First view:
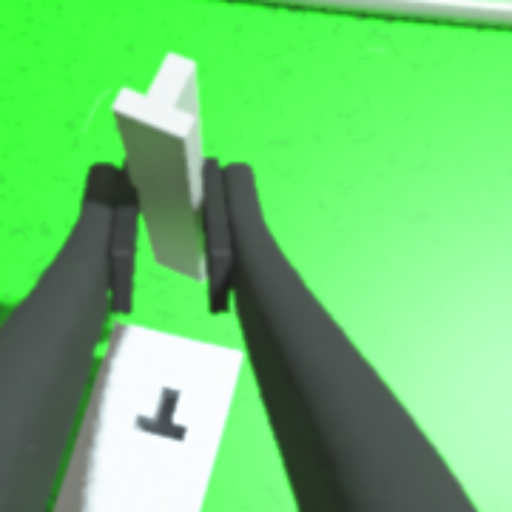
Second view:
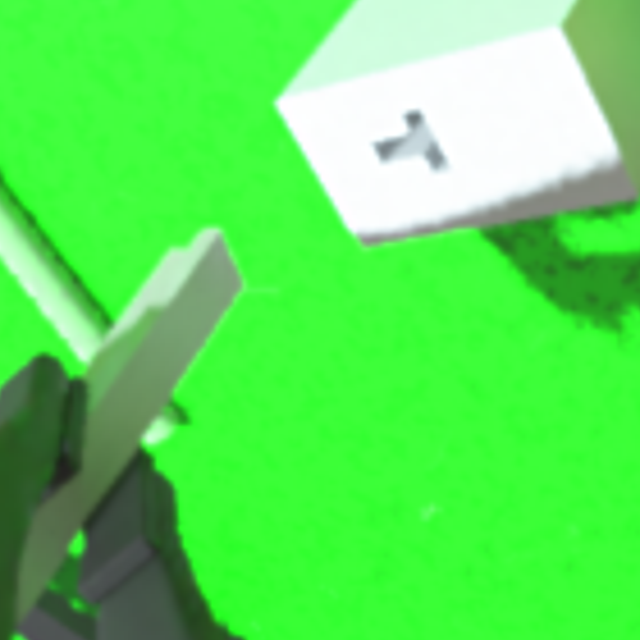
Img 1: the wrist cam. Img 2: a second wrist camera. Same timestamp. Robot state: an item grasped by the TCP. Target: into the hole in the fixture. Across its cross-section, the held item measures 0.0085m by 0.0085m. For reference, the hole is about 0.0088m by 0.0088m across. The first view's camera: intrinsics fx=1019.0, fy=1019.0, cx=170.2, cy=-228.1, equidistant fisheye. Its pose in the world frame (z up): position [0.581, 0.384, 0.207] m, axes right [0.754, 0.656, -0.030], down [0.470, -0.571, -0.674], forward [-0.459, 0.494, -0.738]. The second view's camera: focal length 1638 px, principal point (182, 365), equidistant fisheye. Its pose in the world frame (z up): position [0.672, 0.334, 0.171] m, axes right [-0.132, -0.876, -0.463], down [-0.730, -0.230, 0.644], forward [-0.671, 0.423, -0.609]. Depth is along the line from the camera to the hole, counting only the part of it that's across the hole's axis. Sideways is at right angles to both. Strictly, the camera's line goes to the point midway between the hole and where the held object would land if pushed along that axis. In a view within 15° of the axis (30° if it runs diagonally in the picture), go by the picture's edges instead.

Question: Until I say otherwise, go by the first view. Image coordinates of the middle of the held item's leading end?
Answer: (189, 252)

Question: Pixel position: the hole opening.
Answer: (164, 412)

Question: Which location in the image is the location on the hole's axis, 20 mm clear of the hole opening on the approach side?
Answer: (160, 397)

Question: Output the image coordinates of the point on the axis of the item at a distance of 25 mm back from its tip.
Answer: (182, 205)

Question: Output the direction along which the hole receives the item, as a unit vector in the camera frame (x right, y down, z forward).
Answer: [0.03, 0.67, 0.74]

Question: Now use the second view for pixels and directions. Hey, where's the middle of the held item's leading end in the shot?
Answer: (204, 257)

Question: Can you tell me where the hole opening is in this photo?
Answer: (406, 146)

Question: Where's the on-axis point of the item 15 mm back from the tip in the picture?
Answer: (147, 338)

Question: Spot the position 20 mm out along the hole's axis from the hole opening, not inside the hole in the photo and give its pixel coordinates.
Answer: (336, 251)

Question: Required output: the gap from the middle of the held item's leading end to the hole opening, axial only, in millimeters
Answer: 11

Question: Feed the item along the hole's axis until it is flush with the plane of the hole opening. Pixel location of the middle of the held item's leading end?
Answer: (245, 203)

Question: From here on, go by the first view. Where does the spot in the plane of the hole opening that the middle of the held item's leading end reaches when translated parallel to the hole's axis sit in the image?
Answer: (190, 268)

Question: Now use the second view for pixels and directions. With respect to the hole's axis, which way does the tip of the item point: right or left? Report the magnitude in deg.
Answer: 1.4° left

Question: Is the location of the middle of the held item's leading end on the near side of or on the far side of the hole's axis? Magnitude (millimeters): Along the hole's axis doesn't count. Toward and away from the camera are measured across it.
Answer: 23 mm to the far side

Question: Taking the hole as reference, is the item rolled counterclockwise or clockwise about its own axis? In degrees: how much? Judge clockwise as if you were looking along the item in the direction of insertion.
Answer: 9.8° clockwise

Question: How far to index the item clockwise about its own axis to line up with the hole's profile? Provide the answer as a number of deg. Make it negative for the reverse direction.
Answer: -9.8

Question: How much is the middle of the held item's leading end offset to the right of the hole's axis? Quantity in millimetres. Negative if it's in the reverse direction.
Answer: -12

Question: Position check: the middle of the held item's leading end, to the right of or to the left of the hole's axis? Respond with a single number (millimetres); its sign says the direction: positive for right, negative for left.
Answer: -12

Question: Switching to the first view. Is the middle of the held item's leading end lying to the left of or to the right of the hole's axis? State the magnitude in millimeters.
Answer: 4 mm right
